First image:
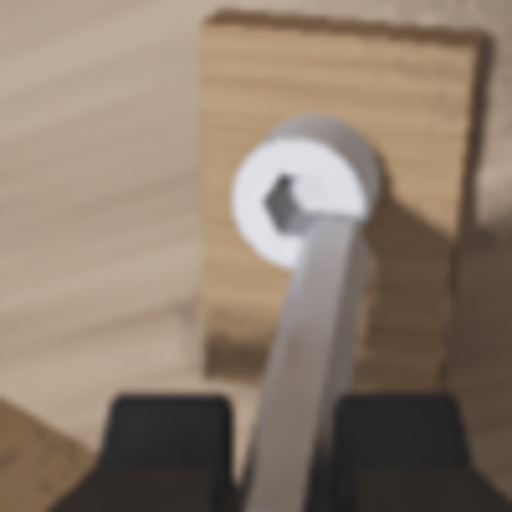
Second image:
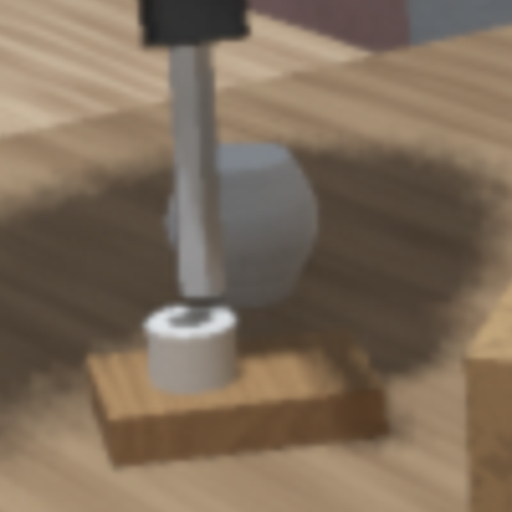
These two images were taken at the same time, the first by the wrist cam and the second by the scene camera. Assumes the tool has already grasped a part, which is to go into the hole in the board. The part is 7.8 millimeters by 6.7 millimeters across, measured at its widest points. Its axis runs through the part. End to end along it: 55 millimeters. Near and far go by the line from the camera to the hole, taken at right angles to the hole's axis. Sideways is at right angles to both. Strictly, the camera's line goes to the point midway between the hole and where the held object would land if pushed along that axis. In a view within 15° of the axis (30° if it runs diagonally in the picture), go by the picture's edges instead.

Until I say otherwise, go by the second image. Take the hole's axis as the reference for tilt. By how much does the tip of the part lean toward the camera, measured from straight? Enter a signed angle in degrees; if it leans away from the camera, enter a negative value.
7°
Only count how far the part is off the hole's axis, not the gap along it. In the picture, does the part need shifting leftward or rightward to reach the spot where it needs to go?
It needs shifting leftward.
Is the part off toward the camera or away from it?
away
